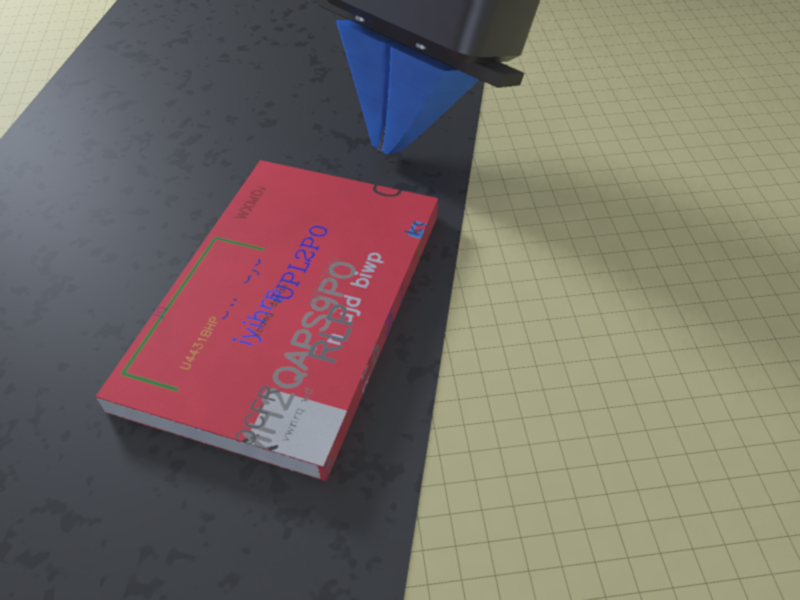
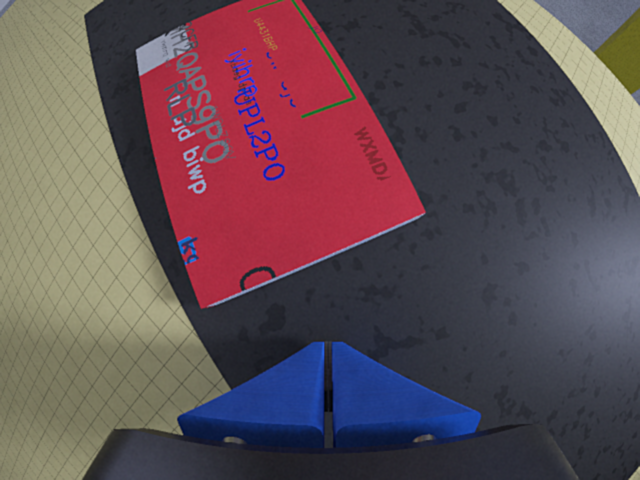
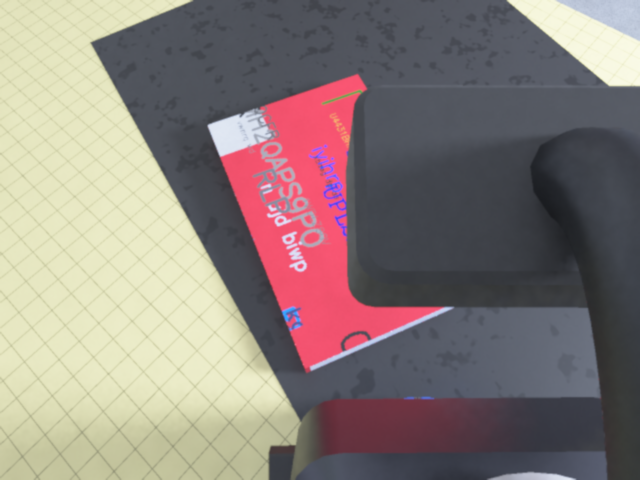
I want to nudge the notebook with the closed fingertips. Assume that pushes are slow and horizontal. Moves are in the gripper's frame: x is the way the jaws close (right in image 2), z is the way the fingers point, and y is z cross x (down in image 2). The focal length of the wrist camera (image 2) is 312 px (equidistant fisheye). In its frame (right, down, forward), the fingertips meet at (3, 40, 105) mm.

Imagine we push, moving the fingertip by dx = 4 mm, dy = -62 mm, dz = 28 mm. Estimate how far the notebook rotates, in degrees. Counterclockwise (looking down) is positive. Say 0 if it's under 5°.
13

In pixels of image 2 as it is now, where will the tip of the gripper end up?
(337, 164)

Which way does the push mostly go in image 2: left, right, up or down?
up

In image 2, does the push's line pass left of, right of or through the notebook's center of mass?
Right of it

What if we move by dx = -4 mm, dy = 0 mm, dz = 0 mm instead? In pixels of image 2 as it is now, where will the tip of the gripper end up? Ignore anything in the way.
(315, 352)
